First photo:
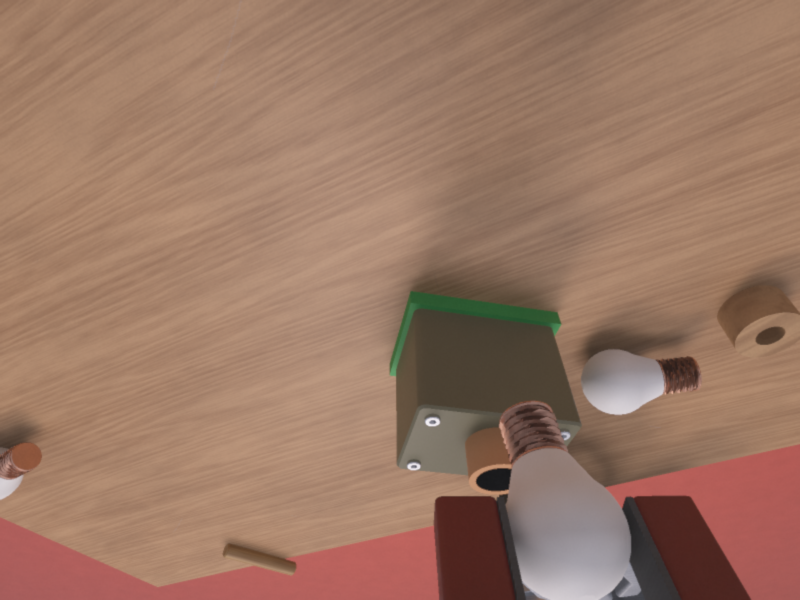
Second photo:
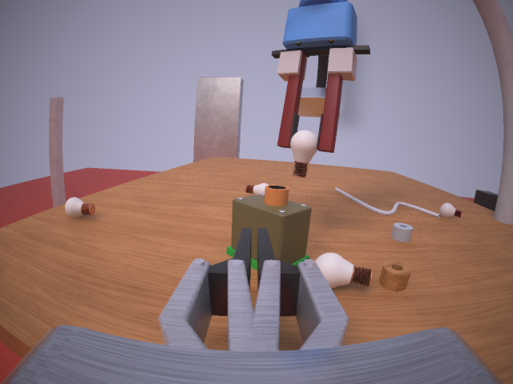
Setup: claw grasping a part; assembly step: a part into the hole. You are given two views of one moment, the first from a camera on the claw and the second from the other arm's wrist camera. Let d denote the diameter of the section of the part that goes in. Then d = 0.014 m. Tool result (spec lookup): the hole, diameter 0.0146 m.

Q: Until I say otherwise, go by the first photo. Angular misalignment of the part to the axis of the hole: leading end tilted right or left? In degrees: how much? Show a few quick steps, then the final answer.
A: Leading end at x=525, y=416
30 mm back along its center line: x=564, y=534
If it were straight, that would be at x=551, y=537
The difference has a component of 12.5 px right
At about 4.92 px/mm, that's 12.5 / 4.92 = 2.5 mm
Its rear end leans asin(2.5 / 30) = 5° that way, so its leading end points left
Final answer: left, 5°

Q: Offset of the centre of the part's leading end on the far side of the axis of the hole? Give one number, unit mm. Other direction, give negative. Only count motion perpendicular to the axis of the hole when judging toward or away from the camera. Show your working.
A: The first photo: leading end at x=525, y=416, hole at x=499, y=480
The second photo: leading end at x=299, y=176, hole at x=277, y=187
Let g be the gap along the axis, d the offset away from the first photo's camera, and s the offset to the right in the first photo
s ≈ 10.2 mm
In the first photo it looks -14.2 mm out along the axis: 0.88 g + 0.47 d - 0.02 s = -14.2
In the second photo it looks 11.4 mm out along the axis: 0.98 g - 0.18 d - 0.05 s = 11.4
Solving: g = 5.0 mm, d = -39.1 mm
Final answer: -39.1
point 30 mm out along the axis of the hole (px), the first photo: x=515, y=584
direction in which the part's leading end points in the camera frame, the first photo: [-0.08, -0.64, 0.76]
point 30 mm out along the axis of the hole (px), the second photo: x=279, y=149
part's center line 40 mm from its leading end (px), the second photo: x=306, y=133
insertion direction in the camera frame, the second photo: [-0.06, 0.98, 0.21]
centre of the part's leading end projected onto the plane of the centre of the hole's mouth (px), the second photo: x=298, y=181
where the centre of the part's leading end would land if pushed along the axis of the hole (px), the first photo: x=522, y=401
